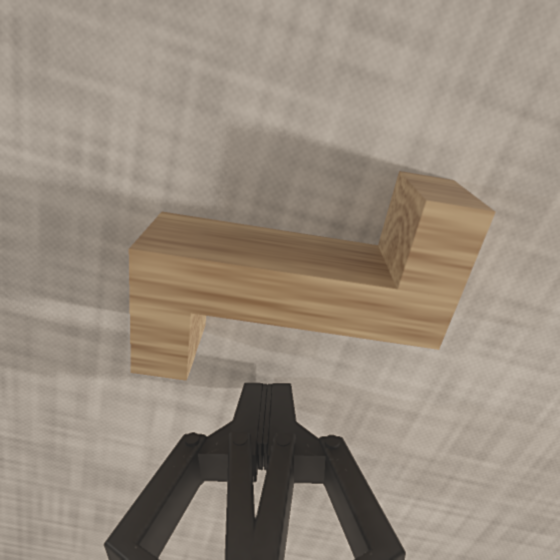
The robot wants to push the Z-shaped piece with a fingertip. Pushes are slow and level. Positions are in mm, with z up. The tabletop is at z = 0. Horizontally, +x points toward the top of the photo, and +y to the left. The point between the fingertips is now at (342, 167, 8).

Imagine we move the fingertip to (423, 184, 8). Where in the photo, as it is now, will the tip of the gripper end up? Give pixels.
(207, 185)

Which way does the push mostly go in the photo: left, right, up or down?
up

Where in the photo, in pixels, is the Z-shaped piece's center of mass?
(292, 276)

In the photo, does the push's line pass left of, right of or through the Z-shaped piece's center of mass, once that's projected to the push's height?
Left of it

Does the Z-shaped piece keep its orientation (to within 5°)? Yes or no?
No

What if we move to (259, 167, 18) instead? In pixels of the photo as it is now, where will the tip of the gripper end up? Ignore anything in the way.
(269, 550)
